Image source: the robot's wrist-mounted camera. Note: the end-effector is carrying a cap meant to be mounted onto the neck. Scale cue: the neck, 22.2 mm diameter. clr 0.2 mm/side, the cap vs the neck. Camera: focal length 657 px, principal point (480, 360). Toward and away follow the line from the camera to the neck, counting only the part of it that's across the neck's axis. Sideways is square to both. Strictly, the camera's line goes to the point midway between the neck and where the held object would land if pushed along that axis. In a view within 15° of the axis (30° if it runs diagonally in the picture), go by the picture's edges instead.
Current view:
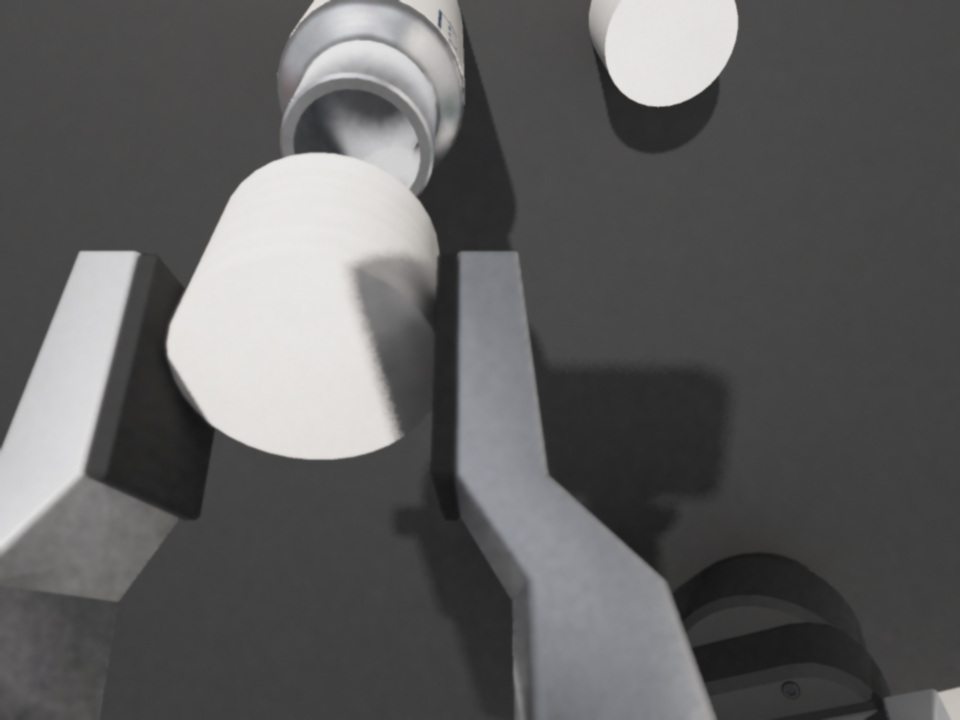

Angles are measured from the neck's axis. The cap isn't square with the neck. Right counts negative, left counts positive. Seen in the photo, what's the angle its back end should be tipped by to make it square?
2°
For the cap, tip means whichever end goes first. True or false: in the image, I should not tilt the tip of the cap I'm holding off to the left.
True
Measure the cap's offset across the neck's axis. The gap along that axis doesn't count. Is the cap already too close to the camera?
No
